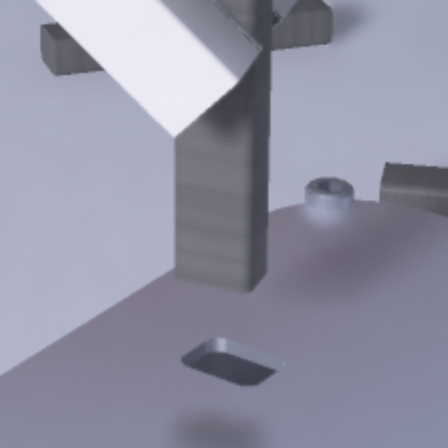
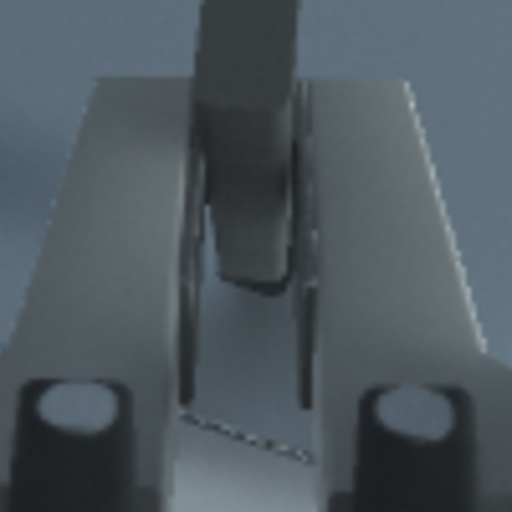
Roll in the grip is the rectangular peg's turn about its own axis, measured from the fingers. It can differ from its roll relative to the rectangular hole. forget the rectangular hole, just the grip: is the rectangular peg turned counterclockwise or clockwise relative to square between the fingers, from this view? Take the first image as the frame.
clockwise

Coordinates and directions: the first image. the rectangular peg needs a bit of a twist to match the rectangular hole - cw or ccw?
cw

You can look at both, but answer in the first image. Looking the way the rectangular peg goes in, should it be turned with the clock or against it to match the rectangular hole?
With it

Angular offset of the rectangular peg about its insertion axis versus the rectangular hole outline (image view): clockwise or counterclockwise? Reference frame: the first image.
counterclockwise

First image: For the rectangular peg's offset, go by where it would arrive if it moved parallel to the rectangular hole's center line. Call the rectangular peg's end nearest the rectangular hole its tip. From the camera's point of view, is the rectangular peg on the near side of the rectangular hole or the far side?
The far side.

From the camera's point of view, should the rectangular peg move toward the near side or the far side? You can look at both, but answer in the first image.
Toward the near side.

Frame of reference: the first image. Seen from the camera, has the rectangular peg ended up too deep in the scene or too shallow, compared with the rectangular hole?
Too deep

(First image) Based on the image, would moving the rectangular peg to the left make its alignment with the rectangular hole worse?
Yes

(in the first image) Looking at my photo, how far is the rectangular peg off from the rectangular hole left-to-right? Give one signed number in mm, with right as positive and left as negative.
-2 mm

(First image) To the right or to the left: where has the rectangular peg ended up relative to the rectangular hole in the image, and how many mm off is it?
To the left, 2 mm
